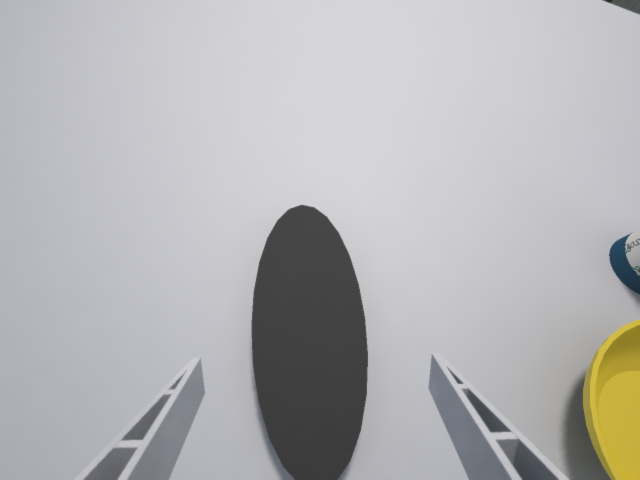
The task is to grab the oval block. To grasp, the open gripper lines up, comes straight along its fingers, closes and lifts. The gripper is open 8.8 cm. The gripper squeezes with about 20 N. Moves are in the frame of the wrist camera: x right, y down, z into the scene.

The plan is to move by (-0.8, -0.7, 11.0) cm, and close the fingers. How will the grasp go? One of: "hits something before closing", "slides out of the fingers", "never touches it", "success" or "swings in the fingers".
success

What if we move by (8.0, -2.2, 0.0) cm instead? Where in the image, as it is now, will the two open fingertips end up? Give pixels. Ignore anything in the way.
(409, 319) and (634, 316)

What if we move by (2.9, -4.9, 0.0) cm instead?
(279, 249) and (505, 246)

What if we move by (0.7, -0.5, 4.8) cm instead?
(248, 329) and (412, 326)

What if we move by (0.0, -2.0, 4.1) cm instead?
(232, 302) and (402, 299)
